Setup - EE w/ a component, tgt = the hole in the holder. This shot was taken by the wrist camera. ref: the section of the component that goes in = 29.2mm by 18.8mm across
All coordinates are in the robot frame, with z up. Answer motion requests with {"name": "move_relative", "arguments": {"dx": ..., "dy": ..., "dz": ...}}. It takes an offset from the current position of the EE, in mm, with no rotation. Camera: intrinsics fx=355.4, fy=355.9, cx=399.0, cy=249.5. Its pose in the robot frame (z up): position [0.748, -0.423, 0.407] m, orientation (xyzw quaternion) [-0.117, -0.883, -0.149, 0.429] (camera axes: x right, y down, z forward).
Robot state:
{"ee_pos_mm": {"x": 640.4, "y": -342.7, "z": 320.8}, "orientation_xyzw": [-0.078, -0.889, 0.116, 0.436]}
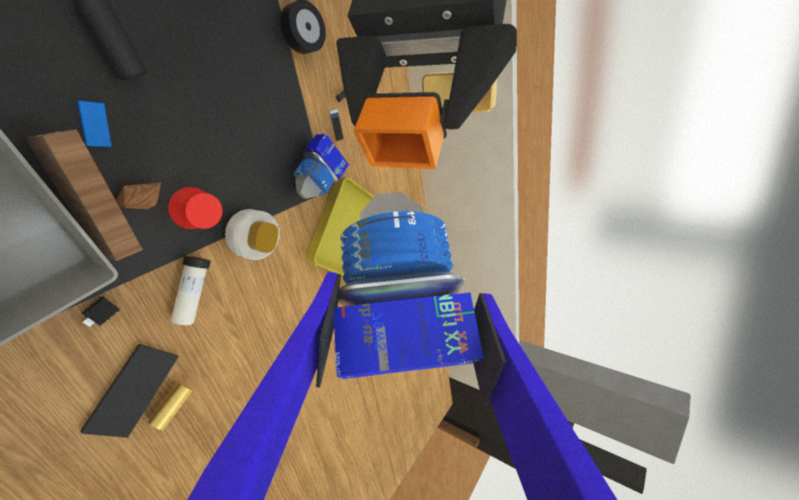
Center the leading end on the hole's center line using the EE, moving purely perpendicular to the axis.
{"name": "move_relative", "arguments": {"dx": 0.3, "dy": 1.3, "dz": -6.0}}
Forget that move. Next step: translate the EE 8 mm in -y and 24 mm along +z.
{"name": "move_relative", "arguments": {"dx": 0.0, "dy": -8.0, "dz": 24.0}}
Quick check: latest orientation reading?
[-0.078, -0.889, 0.116, 0.436]
